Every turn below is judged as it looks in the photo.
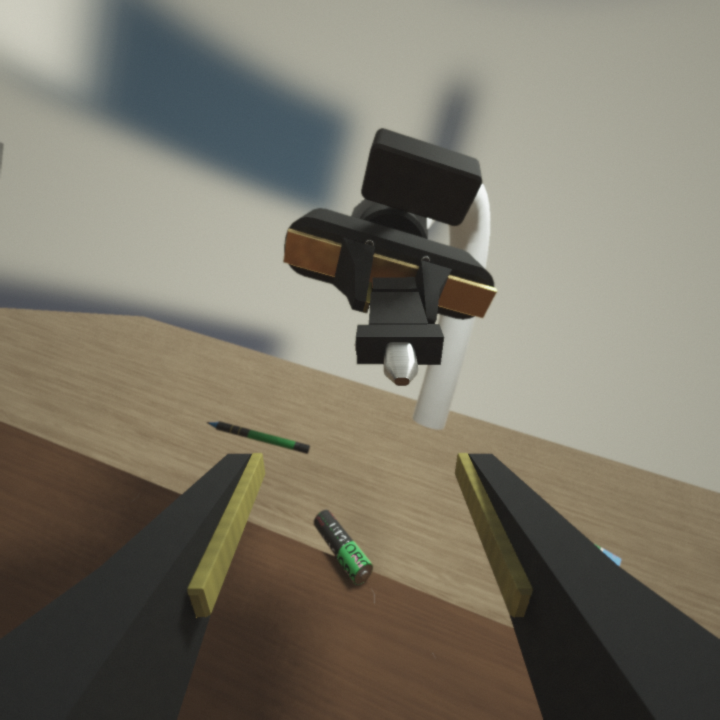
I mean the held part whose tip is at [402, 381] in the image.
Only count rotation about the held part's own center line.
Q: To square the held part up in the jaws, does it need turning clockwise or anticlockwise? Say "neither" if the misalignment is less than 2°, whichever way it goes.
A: clockwise
